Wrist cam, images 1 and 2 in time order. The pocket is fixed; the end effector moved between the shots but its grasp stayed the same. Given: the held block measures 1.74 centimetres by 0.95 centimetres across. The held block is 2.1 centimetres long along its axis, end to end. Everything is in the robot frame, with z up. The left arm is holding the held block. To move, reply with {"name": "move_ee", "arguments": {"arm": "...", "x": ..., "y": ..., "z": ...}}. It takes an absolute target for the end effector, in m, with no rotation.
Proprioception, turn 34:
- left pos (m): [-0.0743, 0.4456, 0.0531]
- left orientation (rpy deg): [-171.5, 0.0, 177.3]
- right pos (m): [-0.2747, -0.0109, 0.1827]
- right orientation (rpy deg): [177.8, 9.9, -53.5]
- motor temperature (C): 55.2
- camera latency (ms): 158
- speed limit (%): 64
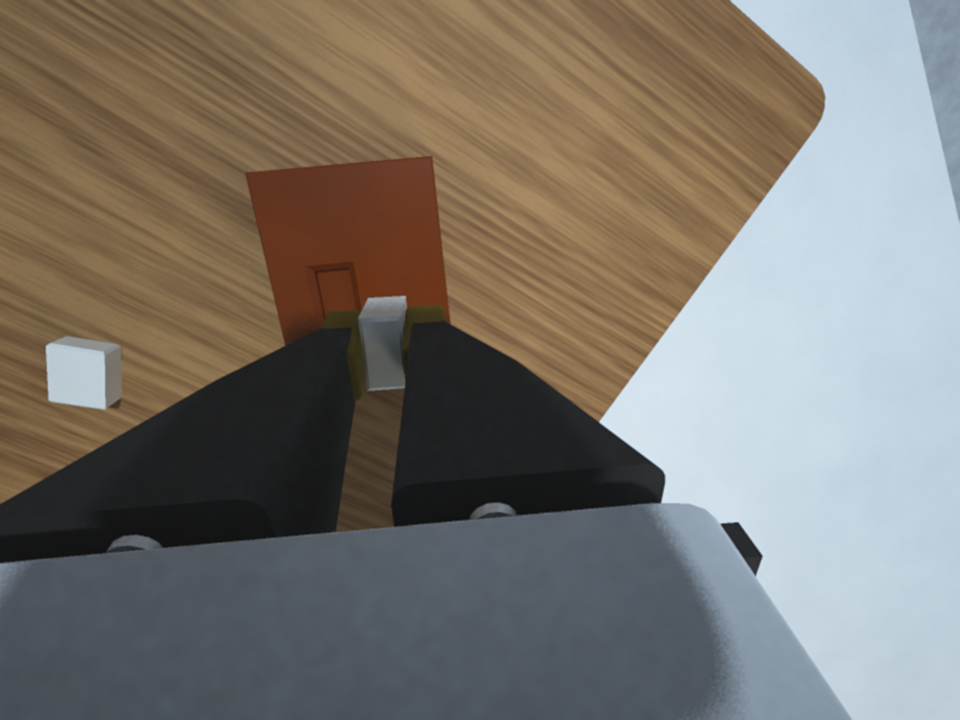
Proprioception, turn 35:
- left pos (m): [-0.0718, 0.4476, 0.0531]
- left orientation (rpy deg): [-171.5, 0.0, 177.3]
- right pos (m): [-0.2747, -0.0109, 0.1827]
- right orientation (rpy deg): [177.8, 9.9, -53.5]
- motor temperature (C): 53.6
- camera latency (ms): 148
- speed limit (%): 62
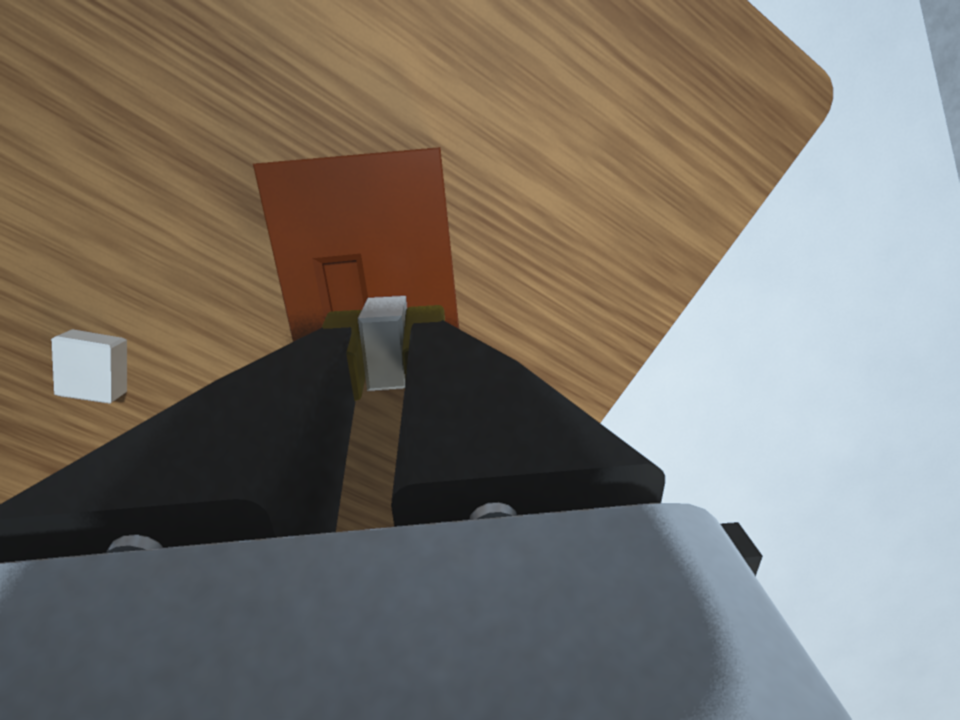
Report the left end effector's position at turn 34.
[-0.0743, 0.4456, 0.0531]
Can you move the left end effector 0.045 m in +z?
{"name": "move_ee", "arguments": {"arm": "left", "x": -0.0718, "y": 0.4476, "z": 0.0981}}
